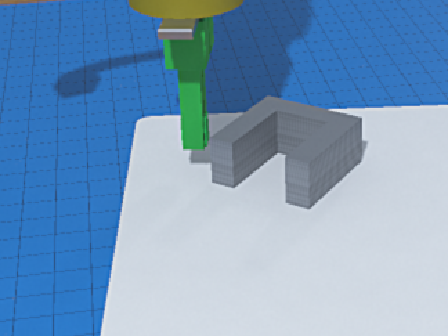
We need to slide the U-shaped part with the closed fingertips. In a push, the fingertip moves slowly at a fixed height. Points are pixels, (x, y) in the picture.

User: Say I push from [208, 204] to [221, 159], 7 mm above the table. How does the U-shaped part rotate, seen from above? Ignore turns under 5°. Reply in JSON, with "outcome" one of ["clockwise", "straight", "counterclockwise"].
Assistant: {"outcome": "clockwise"}
